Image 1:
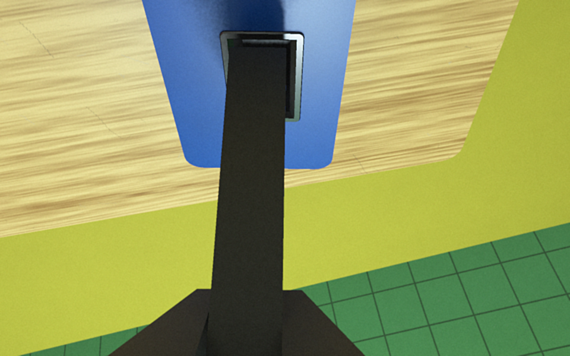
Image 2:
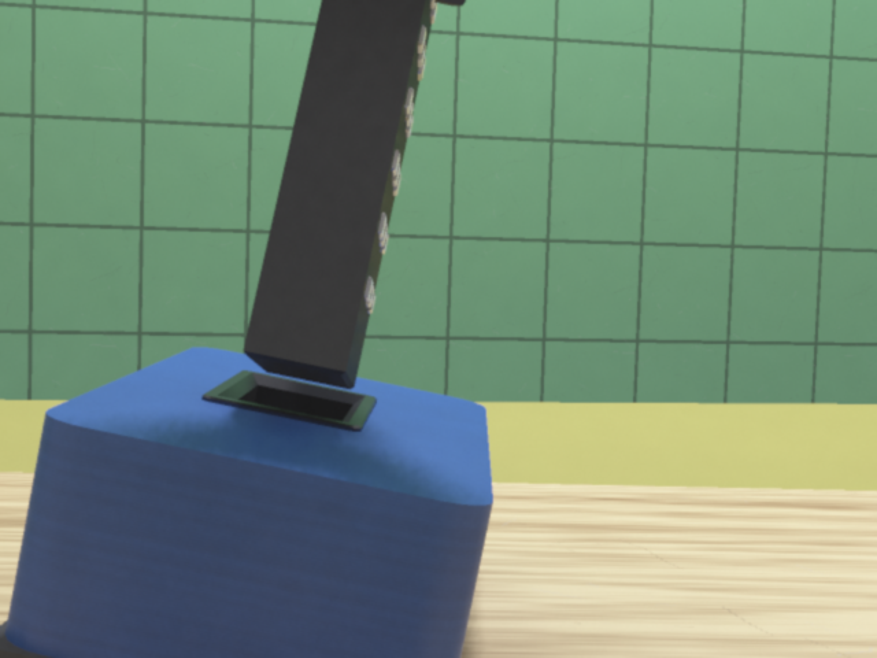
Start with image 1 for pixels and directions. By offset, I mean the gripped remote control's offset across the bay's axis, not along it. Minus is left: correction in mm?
1.4 mm
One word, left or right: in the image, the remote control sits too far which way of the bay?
left
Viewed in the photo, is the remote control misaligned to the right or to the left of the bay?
Left
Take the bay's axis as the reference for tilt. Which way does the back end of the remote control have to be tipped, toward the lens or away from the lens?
Toward the lens
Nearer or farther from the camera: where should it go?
farther
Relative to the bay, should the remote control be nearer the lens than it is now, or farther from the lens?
Farther
